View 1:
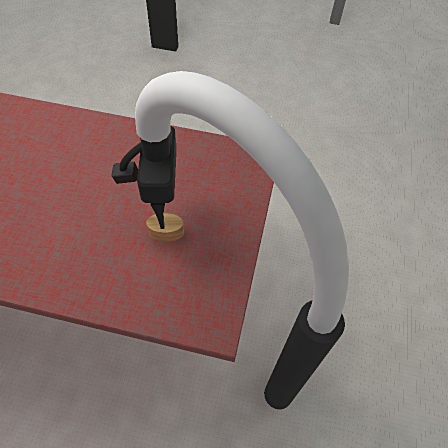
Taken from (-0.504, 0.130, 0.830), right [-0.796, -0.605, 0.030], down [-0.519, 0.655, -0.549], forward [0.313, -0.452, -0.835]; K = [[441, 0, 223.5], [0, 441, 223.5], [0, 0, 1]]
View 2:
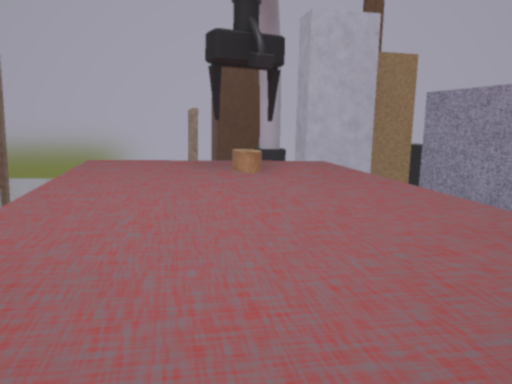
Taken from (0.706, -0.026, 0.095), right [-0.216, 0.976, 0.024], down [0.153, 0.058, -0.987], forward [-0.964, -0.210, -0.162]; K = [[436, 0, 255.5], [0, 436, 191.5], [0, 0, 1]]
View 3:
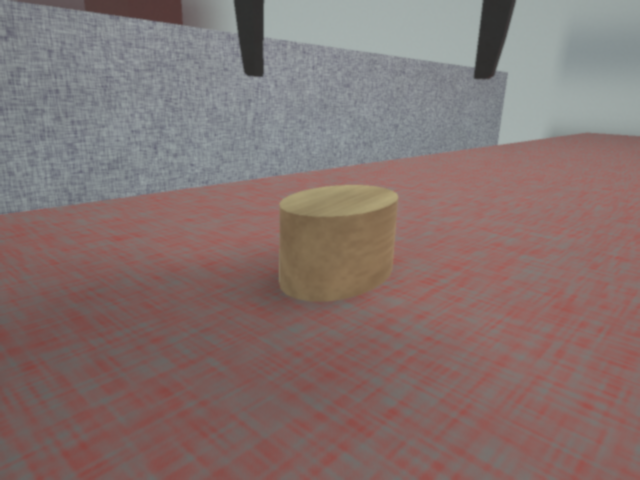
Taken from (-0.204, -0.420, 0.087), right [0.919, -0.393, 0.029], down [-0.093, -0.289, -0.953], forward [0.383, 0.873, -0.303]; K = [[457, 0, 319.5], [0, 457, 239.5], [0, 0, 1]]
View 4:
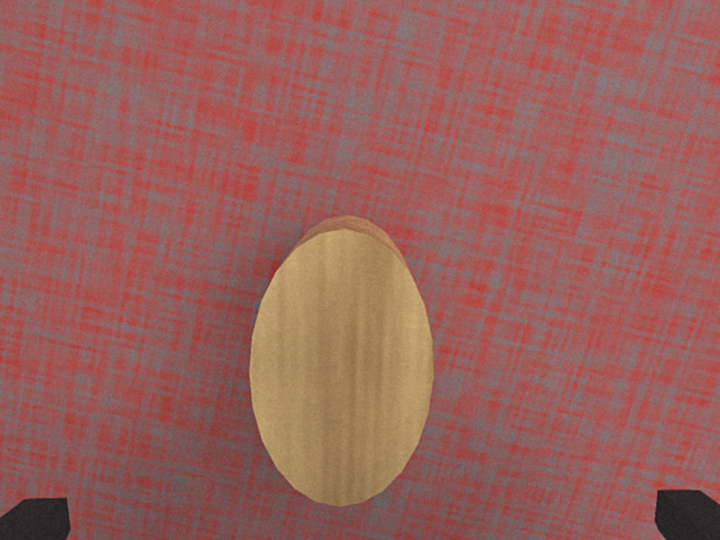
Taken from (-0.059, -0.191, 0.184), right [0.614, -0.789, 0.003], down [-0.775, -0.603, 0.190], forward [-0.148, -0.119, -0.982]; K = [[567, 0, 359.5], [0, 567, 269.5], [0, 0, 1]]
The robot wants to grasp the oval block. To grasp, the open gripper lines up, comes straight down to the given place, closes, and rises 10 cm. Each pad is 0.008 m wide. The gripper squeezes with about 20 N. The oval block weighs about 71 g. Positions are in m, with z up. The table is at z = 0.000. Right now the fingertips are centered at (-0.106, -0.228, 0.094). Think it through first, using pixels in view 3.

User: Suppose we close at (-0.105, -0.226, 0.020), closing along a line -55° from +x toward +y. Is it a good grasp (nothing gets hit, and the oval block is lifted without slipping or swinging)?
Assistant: Open fingertips: (265, 219) and (449, 257)
Their height above the table: 0.020 m
Way in: clear.
The fingers overlap it by 0.019 m from their tips.
Width at the pads: 0.049 m
Once gripped, the pads press on it head-on.
Weight: about 71 g
Center of mass: (340, 236), 0.001 m horizontally from the middle of where it's gripped
The pads can hold that.
Answer: Yes.
